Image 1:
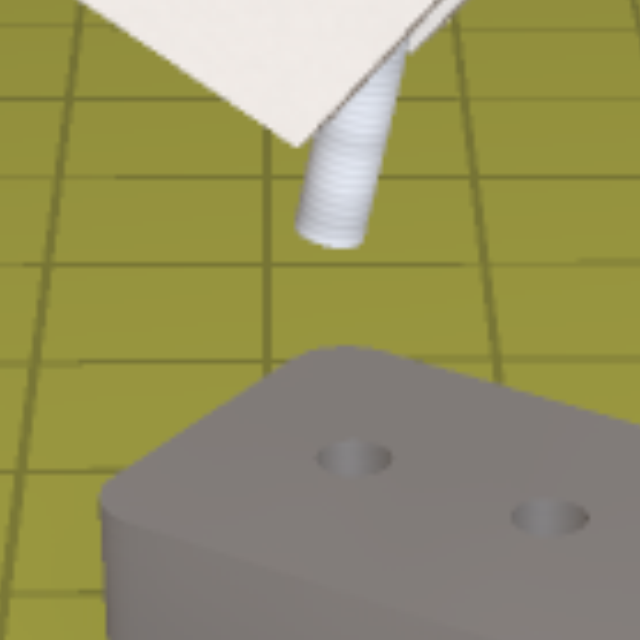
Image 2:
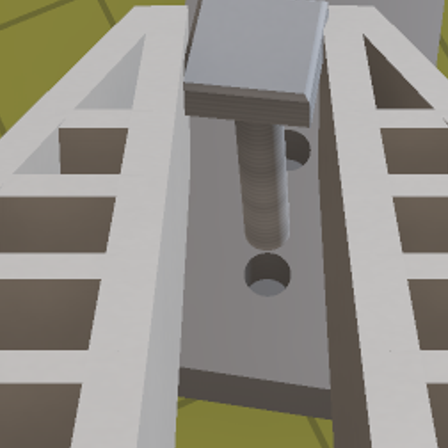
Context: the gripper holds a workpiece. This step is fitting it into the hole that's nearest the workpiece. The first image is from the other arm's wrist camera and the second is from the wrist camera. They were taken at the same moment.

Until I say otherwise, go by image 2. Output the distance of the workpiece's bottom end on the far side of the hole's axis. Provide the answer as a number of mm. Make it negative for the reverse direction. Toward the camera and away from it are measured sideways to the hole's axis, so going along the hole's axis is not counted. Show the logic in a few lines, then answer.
Image 2: tip at (267, 231), hole at (267, 274)
Image 1: tip at (329, 230), hole at (354, 458)
Let g be the gap along the axis, d the offset away from image 2's camera, and s the offset to the right in image 2
s ≈ -0.1 mm
In image 2 it looks 4.1 mm out along the axis: 0.36 g + 0.93 d = 4.1
In image 1 it looks 13.9 mm out along the axis: 0.88 g - 0.2 d - 0.42 s = 13.9
Solving: g = 15.4 mm, d = -1.6 mm
Final answer: -1.6

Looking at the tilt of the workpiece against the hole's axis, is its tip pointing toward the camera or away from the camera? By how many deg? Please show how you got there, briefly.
If it were straight, the workpiece would be seen about 22° from end-on
It's seen about 35° from end-on
Its upper end leans 35 - 22 = 13° away from the camera, so its tip points toward the camera
Final answer: 13° toward

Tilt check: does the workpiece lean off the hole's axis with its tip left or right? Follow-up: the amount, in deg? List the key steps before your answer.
Tip at (267, 231)
20 mm back along its center line: (257, 102)
If it were straight, that would be at (268, 143)
The difference has a component of 11.7 px left
At about 11.44 px/mm, that's 11.7 / 11.44 = 1.0 mm
Its upper end leans asin(1.0 / 20) = 3° that way, so its tip points right
Final answer: 3° right

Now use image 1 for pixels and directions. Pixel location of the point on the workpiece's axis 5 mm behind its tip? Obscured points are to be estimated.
(345, 158)

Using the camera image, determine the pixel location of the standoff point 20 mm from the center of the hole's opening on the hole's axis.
(351, 165)

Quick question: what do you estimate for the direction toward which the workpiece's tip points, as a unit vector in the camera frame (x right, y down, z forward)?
[-0.26, 0.81, 0.53]

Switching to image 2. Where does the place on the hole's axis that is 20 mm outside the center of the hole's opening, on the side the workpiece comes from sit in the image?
(268, 197)

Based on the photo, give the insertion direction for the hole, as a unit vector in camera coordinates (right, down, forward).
[0.00, 0.45, 0.89]

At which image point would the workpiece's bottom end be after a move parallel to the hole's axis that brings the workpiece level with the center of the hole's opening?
(266, 288)

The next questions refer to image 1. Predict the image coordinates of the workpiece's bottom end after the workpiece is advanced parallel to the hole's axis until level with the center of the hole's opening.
(332, 452)

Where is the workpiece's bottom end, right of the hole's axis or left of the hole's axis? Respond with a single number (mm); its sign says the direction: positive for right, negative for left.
-1.4

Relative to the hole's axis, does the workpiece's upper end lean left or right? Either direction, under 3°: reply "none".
Right

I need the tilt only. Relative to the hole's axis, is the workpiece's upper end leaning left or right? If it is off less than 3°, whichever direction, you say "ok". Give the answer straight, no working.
Right
